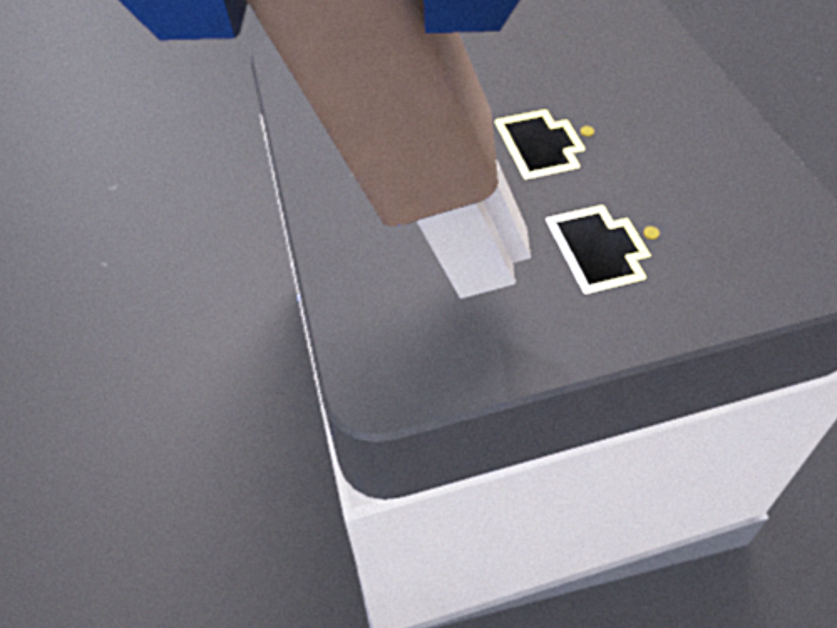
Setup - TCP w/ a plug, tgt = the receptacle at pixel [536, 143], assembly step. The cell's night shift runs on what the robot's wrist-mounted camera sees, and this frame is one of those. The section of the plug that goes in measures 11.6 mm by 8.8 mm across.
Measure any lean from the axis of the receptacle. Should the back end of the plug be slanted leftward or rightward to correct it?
It should be slanted rightward.

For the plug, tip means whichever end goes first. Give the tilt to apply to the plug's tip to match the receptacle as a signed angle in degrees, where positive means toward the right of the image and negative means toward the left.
-21°

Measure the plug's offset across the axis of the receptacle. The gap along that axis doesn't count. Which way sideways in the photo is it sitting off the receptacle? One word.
left

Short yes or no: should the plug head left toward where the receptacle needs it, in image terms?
No

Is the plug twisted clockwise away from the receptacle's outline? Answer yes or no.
Yes

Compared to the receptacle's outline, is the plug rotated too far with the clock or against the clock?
with

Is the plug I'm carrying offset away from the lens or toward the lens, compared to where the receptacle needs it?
It's offset toward the lens.

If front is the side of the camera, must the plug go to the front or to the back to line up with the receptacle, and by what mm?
To the back, 30.2 mm.
